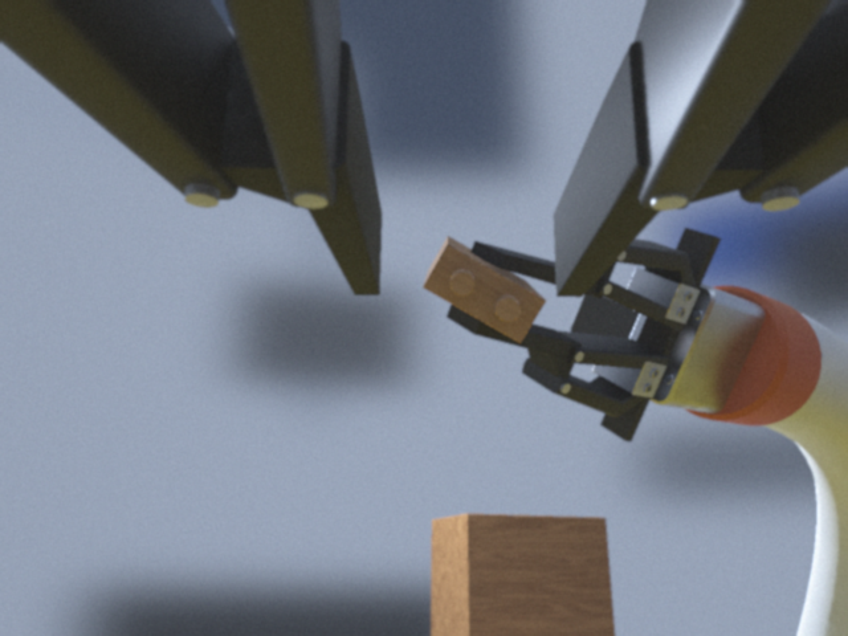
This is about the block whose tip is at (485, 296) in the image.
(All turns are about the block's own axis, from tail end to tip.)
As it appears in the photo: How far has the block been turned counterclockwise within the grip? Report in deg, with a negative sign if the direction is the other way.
-10
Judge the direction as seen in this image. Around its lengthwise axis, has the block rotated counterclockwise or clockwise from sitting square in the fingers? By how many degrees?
10° clockwise
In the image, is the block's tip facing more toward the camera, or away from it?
toward
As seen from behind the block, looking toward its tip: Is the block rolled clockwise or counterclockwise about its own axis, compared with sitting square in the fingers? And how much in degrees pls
10° counterclockwise
